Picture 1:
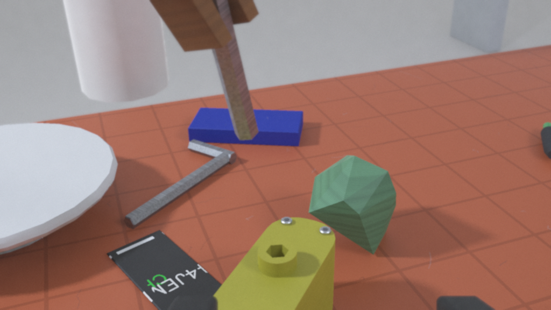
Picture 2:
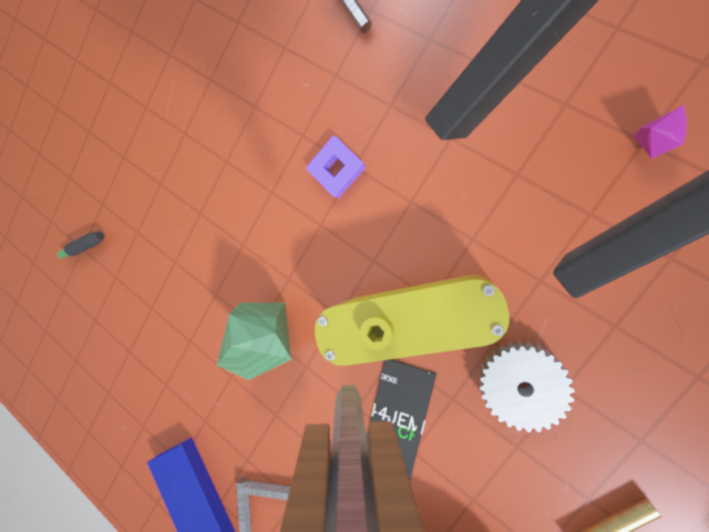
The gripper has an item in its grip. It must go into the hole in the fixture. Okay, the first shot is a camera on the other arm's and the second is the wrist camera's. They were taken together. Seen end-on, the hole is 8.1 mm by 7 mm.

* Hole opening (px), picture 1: (277, 251)
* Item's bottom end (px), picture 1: (247, 133)
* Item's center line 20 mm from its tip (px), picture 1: (234, 85)
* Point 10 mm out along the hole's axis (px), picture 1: (276, 227)
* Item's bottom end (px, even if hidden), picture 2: (348, 395)
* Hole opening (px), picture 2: (375, 333)
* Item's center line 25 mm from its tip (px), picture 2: (349, 428)
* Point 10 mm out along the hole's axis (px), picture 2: (369, 339)
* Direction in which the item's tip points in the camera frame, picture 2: [-0.02, 0.04, 1.00]
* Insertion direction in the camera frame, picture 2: [0.29, -0.03, 0.96]
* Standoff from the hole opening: 43.8 mm
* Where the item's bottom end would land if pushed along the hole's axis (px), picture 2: (380, 356)
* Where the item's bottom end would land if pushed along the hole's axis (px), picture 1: (252, 244)
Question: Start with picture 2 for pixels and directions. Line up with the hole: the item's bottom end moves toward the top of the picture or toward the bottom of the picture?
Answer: Up
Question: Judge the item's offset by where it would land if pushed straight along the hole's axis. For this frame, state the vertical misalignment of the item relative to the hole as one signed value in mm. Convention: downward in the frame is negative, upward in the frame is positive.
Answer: -9.6 mm
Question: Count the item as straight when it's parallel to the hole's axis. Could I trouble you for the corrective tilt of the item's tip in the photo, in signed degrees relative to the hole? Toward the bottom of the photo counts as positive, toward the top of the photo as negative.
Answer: -4.3°
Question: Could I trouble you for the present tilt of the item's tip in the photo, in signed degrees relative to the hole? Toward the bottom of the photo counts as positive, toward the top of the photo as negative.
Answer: +4.3°
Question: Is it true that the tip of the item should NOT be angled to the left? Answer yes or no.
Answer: yes
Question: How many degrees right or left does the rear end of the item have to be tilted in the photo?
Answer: 18.4° left.
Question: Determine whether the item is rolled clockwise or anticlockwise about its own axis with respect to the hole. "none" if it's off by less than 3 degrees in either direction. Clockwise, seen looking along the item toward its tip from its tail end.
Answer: Clockwise
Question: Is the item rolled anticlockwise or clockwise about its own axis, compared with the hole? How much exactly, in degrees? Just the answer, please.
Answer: 10.7 degrees clockwise
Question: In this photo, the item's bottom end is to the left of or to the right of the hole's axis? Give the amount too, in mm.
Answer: 2.1 mm right
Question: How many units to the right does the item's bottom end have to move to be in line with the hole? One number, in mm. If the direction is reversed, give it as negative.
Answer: -2.1
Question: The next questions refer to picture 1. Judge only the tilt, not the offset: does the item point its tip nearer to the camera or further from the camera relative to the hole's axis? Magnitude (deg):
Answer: 17.1 degrees further
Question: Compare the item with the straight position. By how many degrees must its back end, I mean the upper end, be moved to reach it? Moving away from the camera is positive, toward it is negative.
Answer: +17.1°
